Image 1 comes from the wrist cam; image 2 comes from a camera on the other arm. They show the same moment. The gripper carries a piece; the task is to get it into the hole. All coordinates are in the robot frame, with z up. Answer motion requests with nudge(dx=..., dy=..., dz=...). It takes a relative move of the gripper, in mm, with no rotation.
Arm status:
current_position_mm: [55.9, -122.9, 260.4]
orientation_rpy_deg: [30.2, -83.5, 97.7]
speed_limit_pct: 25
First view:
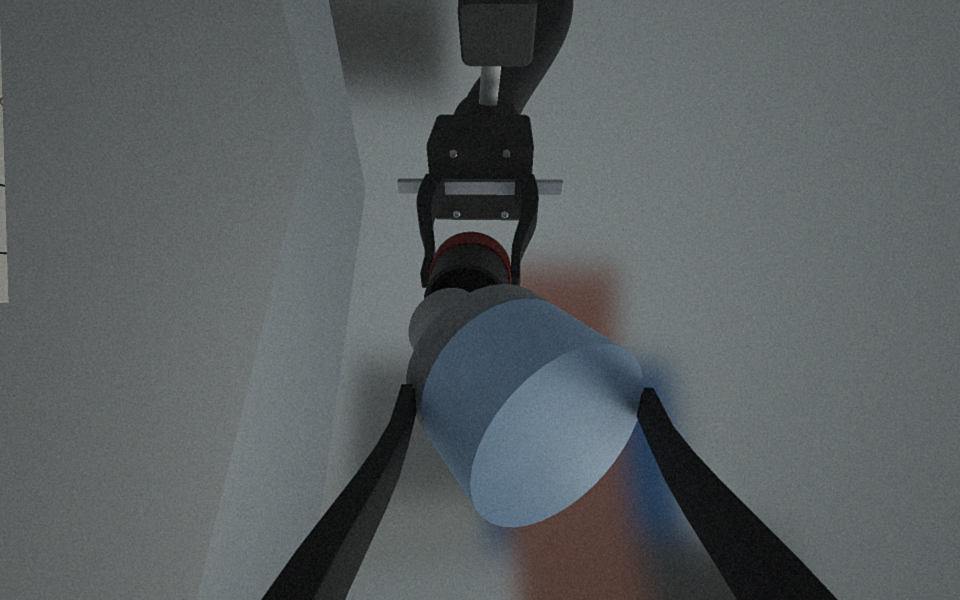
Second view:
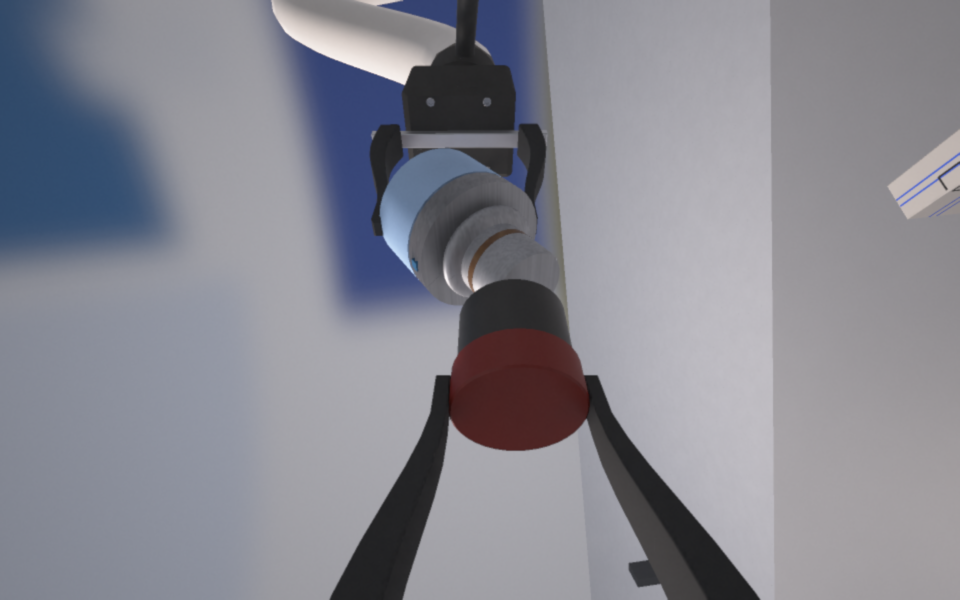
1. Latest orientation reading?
[30.2, -83.5, 97.7]
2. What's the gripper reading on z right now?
260.4 mm
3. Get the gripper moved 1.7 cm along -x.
nudge(dx=-17.0, dy=0.0, dz=0.0)
